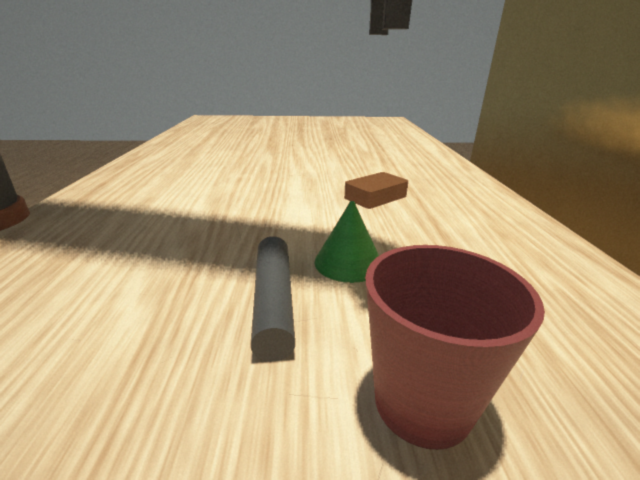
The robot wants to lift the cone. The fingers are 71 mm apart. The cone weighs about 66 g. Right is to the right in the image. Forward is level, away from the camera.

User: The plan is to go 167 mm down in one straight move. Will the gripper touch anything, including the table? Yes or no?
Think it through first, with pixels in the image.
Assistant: Path of the gripper's tip: (385, 32) to (366, 246)
Height above the table: 189 mm to 22 mm
Nothing is in the way.
Answer: No
